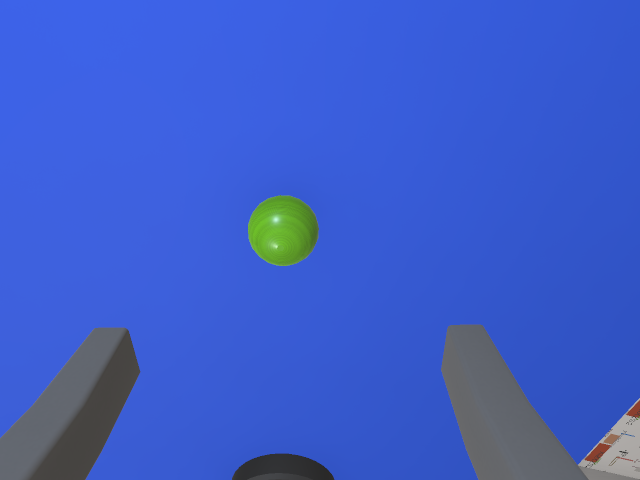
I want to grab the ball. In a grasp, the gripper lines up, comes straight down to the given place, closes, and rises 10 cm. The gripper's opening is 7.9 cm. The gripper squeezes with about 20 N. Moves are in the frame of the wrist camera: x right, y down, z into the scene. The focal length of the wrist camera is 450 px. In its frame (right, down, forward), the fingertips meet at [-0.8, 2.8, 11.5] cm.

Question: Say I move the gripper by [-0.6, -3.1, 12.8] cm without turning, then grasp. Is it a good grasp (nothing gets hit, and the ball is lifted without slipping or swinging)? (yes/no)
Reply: yes

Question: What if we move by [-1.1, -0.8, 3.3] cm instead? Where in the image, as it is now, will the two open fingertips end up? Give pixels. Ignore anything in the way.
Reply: [144, 301] and [383, 299]

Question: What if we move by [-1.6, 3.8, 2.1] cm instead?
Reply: [112, 458] and [373, 457]

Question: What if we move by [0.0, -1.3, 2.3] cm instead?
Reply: [165, 290] and [423, 287]

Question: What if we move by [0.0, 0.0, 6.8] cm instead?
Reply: [203, 310] and [397, 308]

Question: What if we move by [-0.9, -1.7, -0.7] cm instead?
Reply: [86, 287] and [414, 284]

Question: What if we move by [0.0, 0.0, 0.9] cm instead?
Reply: [149, 343] and [436, 341]
